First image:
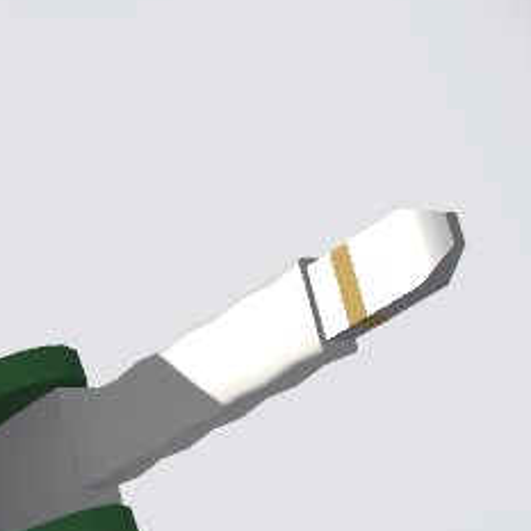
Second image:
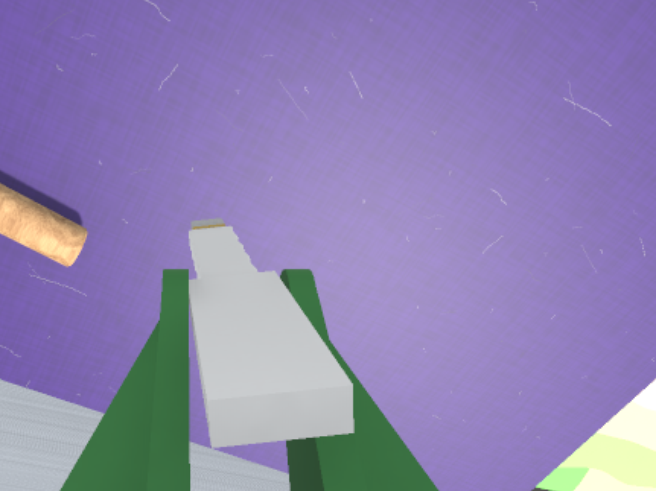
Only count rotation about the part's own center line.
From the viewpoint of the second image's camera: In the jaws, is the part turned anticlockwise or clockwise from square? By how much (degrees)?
Anticlockwise, 6 degrees
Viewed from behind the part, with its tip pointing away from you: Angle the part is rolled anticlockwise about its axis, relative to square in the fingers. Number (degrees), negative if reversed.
6
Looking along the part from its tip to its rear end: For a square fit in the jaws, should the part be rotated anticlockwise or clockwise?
Anticlockwise
